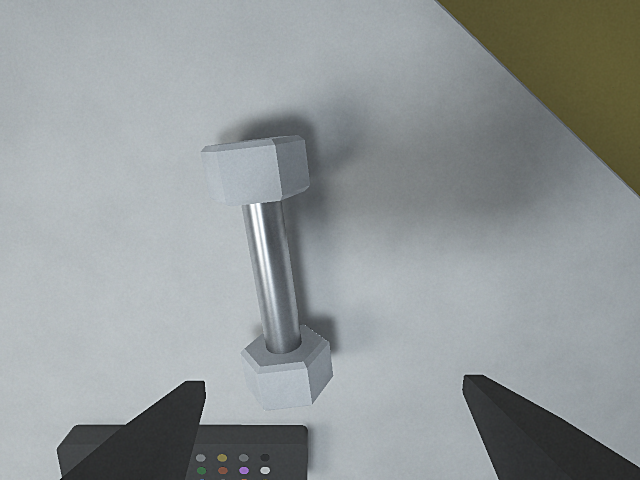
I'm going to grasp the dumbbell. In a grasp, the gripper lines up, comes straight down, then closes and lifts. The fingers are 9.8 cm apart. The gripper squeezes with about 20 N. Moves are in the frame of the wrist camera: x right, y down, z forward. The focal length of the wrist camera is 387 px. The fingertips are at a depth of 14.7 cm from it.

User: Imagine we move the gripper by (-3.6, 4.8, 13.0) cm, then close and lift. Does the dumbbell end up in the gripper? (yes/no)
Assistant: no

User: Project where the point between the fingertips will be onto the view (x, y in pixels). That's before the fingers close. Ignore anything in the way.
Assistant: (278, 384)
